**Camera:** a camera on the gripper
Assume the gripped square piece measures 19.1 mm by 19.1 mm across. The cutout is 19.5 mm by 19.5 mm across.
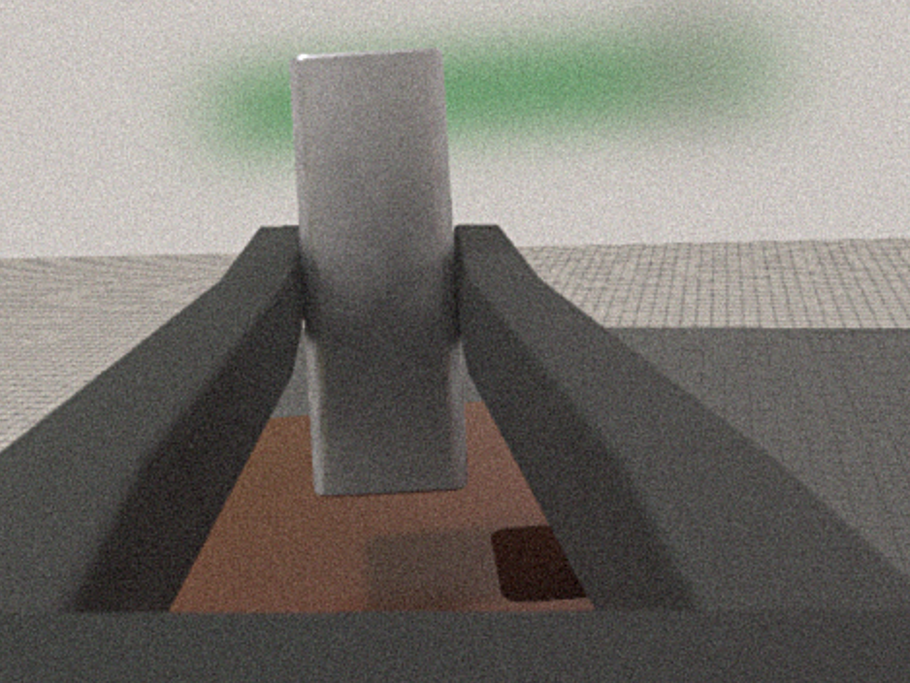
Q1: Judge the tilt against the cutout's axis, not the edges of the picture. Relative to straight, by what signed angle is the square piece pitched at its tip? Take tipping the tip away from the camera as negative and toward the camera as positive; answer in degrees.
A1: +6°

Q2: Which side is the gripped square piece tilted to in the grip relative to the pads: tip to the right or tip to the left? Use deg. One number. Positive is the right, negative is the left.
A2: 3

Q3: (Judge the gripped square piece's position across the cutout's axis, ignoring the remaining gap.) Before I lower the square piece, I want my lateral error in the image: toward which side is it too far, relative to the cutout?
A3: The left.

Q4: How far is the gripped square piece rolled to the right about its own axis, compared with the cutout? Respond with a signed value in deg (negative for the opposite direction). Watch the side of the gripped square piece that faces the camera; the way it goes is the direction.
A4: 1

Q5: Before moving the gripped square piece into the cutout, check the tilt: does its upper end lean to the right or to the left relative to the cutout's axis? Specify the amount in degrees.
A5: Right, 1°

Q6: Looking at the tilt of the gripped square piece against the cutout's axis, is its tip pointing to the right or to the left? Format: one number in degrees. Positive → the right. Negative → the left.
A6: -1

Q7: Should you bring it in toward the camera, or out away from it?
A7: In toward the camera
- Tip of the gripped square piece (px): (391, 472)
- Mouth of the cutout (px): (571, 558)
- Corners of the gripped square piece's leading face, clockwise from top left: (326, 456), (457, 449), (466, 490), (317, 498)
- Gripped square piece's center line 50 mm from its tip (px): (368, 88)
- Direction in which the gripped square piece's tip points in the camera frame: [0.06, 1.00, -0.02]
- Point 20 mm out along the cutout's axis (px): (559, 407)
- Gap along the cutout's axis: 12.2 mm
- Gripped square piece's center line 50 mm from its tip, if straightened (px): (356, 89)
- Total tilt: 7°
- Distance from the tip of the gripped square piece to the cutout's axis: 22.1 mm
